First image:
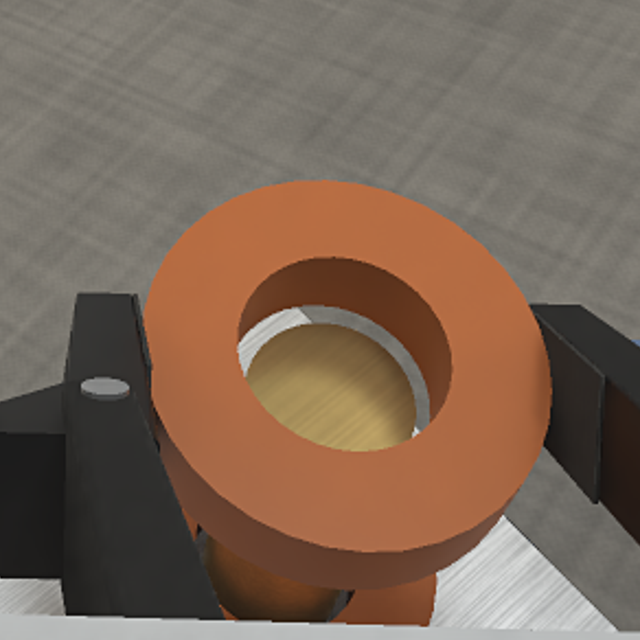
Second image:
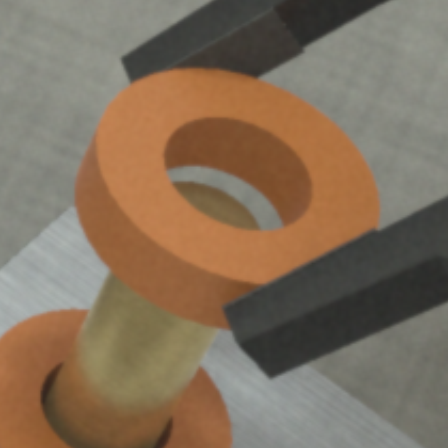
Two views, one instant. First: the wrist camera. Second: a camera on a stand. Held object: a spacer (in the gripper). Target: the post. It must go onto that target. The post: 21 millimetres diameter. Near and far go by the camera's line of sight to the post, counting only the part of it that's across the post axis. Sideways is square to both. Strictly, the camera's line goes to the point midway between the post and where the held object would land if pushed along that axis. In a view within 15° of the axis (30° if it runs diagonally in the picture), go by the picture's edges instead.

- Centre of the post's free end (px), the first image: (329, 399)
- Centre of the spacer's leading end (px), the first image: (327, 395)
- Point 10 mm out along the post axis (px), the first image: (342, 361)
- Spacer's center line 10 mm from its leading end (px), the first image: (341, 357)
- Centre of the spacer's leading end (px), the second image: (212, 221)
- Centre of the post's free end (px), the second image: (201, 228)
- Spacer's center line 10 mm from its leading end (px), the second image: (233, 181)
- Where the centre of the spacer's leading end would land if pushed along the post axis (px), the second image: (207, 232)
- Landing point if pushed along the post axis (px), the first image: (324, 405)

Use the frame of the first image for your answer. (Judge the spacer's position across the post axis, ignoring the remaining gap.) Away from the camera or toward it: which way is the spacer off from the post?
toward

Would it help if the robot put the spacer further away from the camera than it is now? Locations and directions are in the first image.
Yes

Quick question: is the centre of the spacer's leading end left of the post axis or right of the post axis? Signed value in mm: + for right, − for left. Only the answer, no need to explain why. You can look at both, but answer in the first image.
-0.4

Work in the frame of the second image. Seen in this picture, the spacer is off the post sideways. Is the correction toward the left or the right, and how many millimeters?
Toward the left, 1.0 mm
